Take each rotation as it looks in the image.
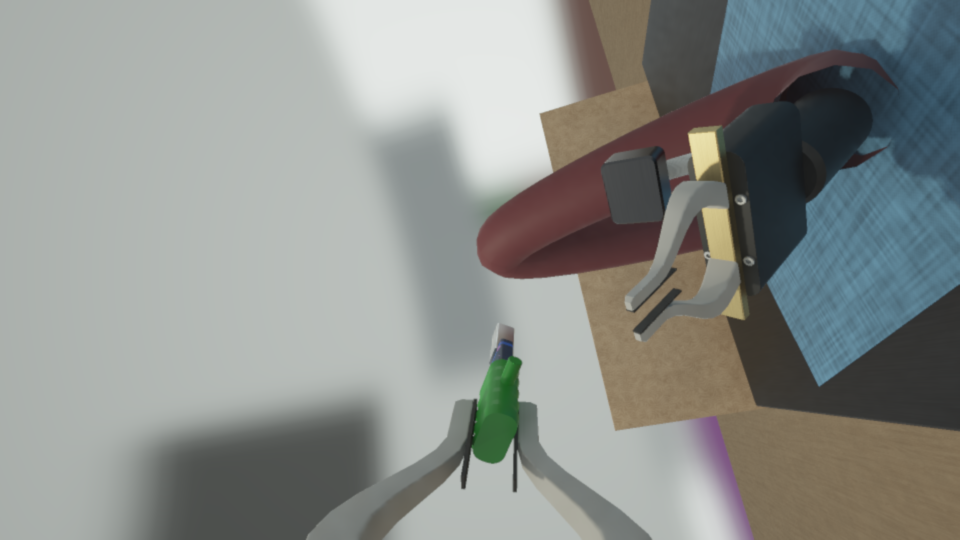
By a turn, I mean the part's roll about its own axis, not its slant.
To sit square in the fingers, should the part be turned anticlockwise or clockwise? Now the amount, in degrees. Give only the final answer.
Anticlockwise, 19.2°
